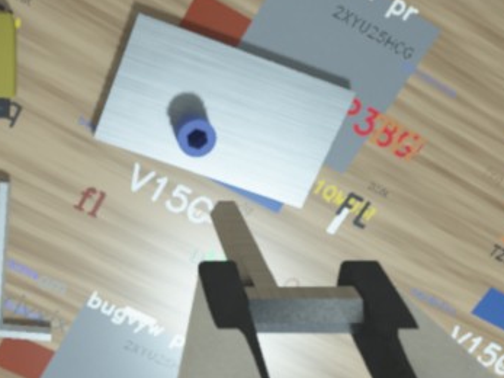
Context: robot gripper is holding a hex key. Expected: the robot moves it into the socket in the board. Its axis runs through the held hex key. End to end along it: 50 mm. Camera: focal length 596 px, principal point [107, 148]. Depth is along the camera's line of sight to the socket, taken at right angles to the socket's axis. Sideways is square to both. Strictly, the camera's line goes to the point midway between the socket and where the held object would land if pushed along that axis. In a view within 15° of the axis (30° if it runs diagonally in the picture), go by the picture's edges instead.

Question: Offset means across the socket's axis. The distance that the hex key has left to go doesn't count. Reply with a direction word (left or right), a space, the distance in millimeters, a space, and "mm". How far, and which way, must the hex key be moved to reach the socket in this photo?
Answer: right 4 mm
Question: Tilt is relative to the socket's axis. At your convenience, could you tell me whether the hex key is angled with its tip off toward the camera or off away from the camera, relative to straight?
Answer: Away
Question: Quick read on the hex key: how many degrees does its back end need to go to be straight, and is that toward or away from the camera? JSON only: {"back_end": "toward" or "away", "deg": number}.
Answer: {"back_end": "away", "deg": 2}
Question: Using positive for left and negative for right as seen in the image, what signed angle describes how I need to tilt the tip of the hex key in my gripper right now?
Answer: 2°
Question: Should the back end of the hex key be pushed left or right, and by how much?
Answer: Right, 2°
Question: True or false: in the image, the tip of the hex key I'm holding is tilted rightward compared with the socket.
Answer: True
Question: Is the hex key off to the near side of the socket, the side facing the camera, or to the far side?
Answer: near
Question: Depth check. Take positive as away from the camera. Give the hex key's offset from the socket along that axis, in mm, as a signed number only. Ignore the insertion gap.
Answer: -7
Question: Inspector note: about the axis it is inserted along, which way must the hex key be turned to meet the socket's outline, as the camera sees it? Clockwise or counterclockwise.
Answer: clockwise
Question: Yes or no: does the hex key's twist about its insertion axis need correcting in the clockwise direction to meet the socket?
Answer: Yes
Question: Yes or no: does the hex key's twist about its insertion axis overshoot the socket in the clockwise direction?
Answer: No
